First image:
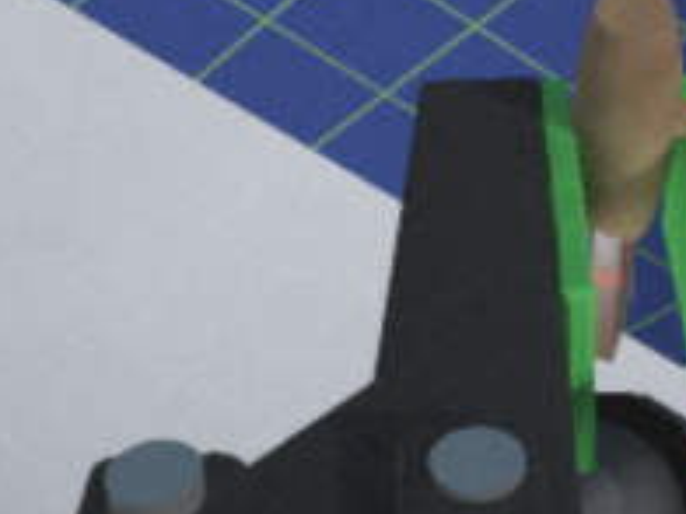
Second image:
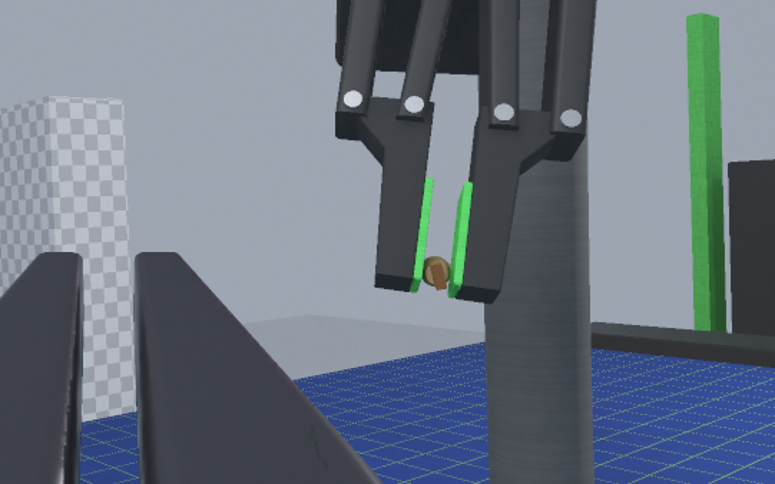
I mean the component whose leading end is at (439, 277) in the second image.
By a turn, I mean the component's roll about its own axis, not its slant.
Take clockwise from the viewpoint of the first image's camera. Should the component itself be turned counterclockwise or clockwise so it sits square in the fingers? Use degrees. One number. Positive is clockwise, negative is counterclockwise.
-19
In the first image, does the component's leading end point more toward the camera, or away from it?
away
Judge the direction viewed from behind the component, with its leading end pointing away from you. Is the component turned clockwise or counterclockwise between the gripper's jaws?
clockwise
